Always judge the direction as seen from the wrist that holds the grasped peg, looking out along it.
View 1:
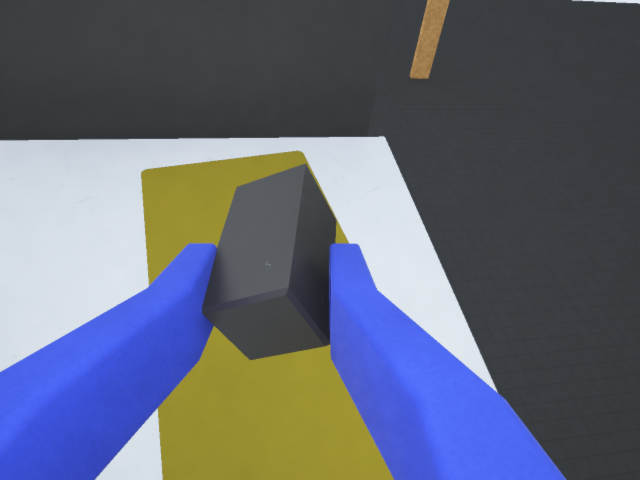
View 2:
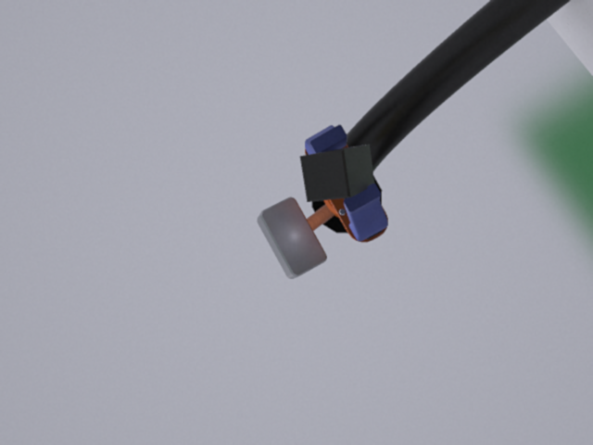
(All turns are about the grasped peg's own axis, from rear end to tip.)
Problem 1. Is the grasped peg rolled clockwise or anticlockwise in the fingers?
anticlockwise
